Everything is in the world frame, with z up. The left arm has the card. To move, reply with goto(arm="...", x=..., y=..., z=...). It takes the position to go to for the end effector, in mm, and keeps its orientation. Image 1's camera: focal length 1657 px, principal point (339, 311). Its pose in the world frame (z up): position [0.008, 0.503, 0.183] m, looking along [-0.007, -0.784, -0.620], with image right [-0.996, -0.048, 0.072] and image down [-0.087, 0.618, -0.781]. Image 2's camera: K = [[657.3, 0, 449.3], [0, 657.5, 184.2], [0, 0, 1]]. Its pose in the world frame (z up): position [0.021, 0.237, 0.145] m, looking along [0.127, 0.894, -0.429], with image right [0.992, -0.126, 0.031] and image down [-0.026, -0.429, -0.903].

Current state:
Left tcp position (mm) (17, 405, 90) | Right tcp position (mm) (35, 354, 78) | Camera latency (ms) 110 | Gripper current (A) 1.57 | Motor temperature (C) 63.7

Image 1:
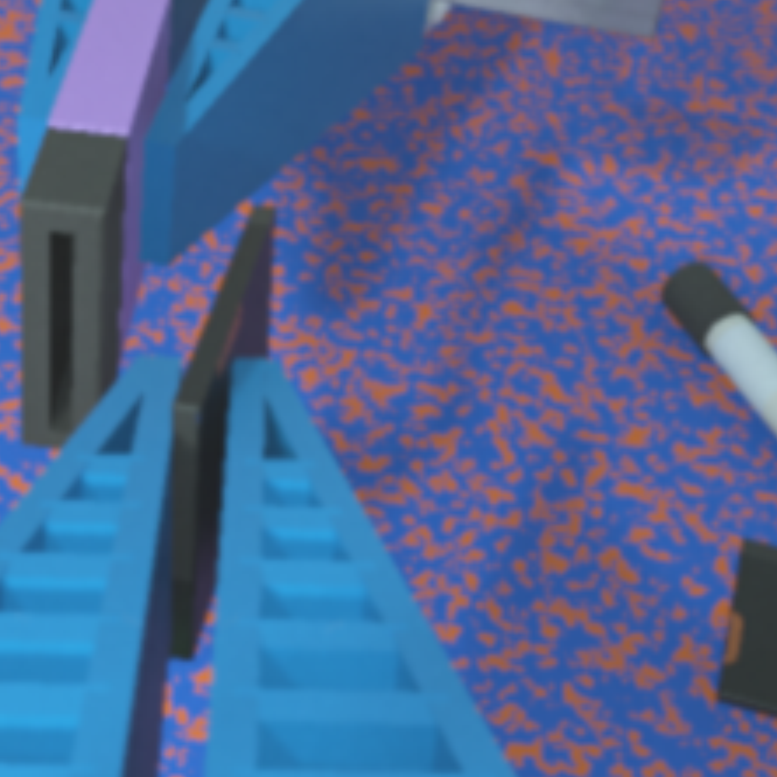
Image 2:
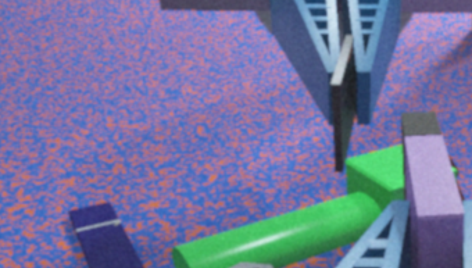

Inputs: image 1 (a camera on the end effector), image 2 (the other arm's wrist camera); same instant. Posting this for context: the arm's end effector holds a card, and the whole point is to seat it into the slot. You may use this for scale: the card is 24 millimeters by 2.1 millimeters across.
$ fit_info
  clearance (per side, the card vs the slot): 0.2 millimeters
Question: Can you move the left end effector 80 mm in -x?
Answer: goto(arm="left", x=-63, y=405, z=90)
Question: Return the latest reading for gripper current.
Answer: 1.57 A
